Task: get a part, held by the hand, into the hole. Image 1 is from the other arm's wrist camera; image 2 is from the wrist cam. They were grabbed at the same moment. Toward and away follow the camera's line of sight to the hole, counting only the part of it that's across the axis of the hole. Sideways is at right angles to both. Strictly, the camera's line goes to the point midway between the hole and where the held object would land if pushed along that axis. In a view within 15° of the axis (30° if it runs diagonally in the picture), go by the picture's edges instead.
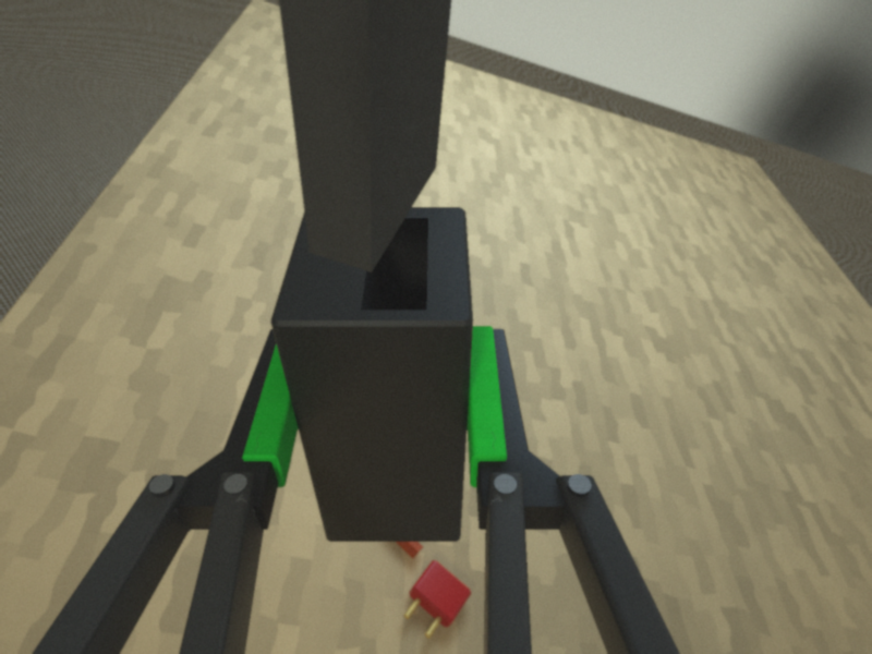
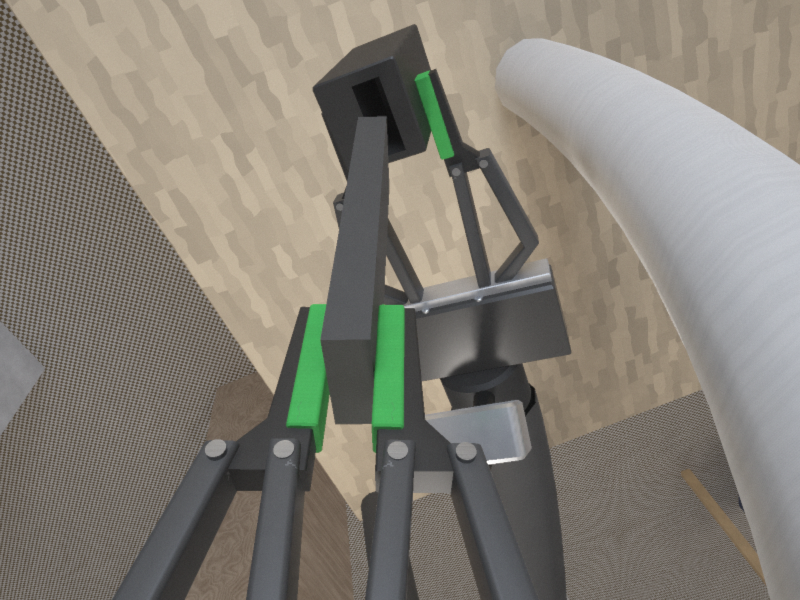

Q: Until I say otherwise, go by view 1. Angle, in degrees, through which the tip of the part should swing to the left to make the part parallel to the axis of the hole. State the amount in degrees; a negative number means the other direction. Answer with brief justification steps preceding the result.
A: Tip at [377, 206]
30 mm back along its center line: [378, 55]
If it were straight, that would be at [365, 44]
The difference has a component of 12.2 px to the right
At about 6.3 px/mm, that's 12.2 / 6.3 = 1.9 mm
Its tail end leans asin(1.9 / 30) = 4° that way, so its tip points to the left
Answer: -4
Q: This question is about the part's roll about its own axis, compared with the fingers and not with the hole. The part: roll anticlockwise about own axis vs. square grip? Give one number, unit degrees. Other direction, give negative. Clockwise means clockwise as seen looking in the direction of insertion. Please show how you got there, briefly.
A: Across its tip, its midline runs from [349, 198] to [406, 215]
Square in the fingers, that would run from [349, 197] to [406, 215]
So it's rolled about 2° anticlockwise
Answer: 2
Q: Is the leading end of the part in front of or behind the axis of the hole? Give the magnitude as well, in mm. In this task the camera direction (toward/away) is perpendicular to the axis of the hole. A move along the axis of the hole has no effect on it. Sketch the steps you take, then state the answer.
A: View 1: tip at [377, 206], hole at [397, 259]
View 2: tip at [374, 153], hole at [379, 119]
Let g be the gap along the axis, d the offset away from view 1's camera, and s the offset to the right in view 1
s ≈ -3.5 mm
In view 1 it looks 10.5 mm out along the axis: 0.81 g + 0.59 d + 0.01 s = 10.5
In view 2 it looks 5.4 mm across the axis (right is positive): -0.83 d + 0.56 s = 5.4
Solving: g = 19.5 mm, d = -8.9 mm
Answer: 8.9 mm in front
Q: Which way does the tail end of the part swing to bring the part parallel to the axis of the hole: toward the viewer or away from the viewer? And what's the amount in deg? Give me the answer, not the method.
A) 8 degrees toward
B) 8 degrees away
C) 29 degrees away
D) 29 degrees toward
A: B
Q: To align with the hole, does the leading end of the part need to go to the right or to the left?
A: right
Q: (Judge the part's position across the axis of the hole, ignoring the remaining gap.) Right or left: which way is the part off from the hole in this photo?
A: It's off to the left.
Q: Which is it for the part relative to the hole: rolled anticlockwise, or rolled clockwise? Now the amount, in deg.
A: 19 degrees clockwise
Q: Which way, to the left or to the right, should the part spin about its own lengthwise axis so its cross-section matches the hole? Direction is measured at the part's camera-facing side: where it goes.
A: right
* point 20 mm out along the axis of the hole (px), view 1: [393, 181]
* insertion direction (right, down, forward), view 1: [0.00, 0.74, 0.68]
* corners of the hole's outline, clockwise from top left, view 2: [351, 86], [378, 76], [406, 149], [379, 158]
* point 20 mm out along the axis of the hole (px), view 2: [372, 132]
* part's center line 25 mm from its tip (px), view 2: [371, 180]
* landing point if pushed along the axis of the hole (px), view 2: [381, 139]
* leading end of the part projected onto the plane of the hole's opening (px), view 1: [383, 284]
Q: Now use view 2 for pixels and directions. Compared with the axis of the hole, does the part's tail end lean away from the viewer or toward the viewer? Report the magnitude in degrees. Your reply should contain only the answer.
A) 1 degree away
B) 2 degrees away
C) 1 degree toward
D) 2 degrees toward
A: B
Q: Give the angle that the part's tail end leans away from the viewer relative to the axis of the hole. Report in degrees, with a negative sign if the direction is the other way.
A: 2
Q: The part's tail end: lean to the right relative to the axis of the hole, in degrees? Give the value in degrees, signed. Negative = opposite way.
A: 9
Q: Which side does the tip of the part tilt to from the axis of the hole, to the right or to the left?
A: left
